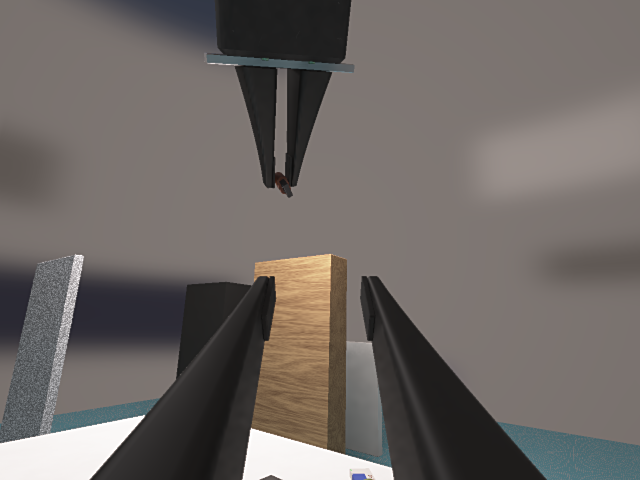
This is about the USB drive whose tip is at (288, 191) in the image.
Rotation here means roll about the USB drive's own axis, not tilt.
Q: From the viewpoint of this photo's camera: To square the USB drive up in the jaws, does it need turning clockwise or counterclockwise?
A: Clockwise
